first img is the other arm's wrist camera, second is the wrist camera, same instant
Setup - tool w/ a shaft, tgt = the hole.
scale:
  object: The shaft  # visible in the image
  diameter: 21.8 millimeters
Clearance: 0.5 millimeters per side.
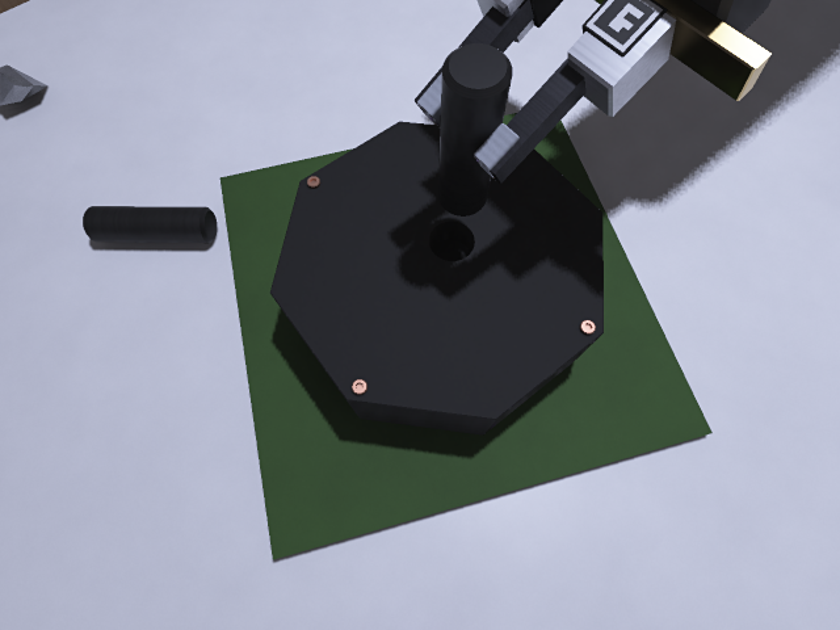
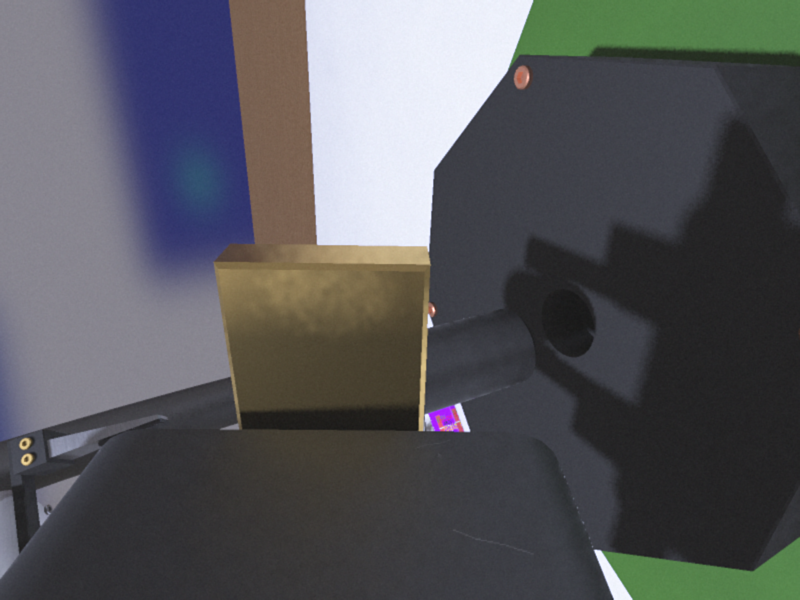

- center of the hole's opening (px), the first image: (451, 240)
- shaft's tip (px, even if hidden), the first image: (462, 197)
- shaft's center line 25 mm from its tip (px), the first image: (466, 162)
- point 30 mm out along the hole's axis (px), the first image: (455, 205)
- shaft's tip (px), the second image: (516, 343)
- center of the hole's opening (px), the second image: (566, 323)
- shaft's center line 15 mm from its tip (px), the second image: (472, 356)
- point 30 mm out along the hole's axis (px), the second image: (492, 344)
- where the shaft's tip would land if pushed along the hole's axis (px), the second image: (583, 324)
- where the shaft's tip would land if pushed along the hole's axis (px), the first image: (458, 229)
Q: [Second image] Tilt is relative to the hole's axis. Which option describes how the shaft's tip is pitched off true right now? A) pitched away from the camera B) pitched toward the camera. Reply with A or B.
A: B
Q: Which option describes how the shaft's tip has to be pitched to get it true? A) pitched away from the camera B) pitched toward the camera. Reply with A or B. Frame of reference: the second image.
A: A
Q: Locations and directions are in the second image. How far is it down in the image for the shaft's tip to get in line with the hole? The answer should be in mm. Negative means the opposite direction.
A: -1.8
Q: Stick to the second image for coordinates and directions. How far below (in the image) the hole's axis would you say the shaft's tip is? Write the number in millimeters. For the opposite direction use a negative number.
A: 1.8
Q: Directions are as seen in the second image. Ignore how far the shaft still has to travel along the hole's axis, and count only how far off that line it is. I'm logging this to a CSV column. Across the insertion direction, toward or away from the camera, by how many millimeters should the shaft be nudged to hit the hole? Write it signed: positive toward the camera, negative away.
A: -7.2
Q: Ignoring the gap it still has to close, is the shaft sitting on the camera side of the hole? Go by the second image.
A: Yes
